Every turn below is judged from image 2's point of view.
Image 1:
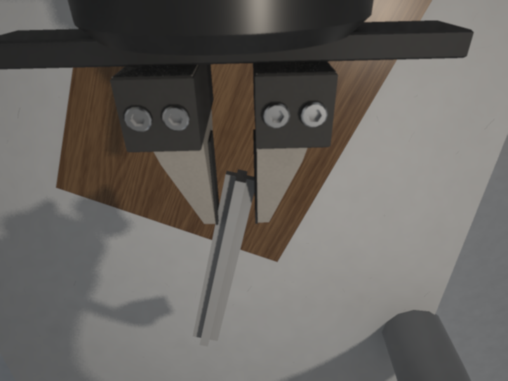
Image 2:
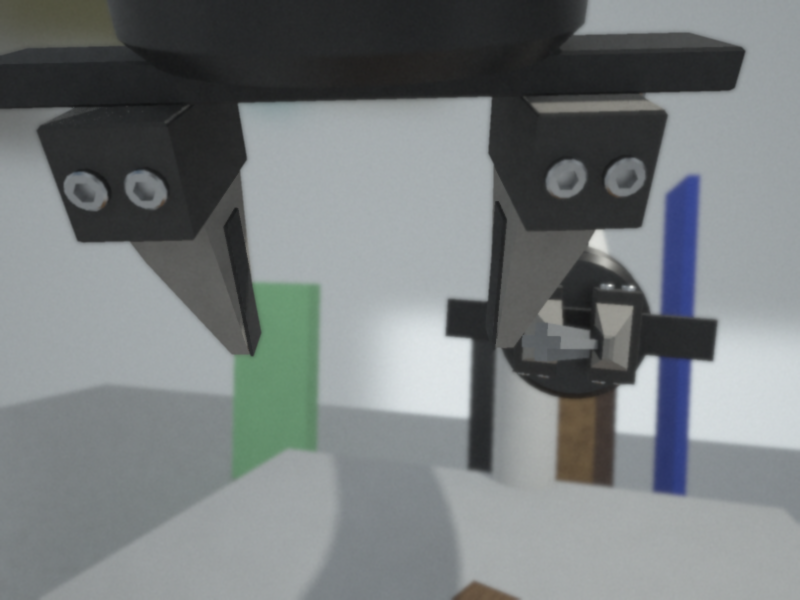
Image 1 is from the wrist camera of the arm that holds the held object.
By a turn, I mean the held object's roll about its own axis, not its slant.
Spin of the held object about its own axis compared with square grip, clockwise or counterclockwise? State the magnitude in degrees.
3° counterclockwise
